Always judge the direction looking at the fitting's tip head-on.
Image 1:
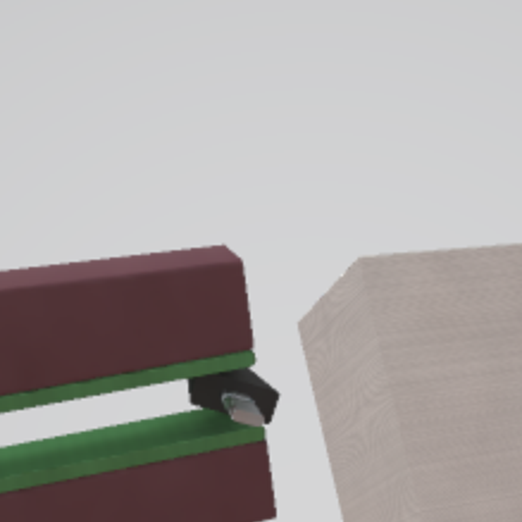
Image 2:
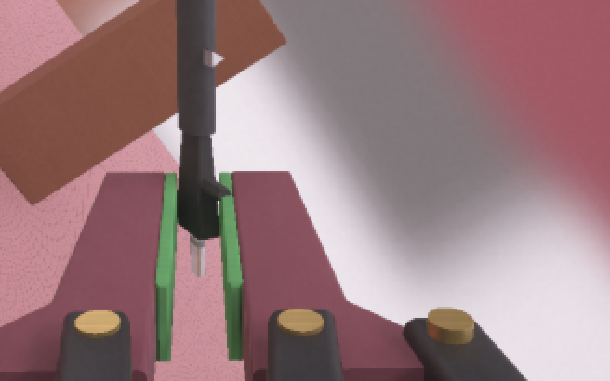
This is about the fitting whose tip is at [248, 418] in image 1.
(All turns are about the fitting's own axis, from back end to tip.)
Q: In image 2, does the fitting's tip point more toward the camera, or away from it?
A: away
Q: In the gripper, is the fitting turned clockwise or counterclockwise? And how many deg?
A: clockwise, 26 deg
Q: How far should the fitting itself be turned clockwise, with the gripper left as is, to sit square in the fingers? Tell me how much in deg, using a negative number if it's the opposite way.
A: -26
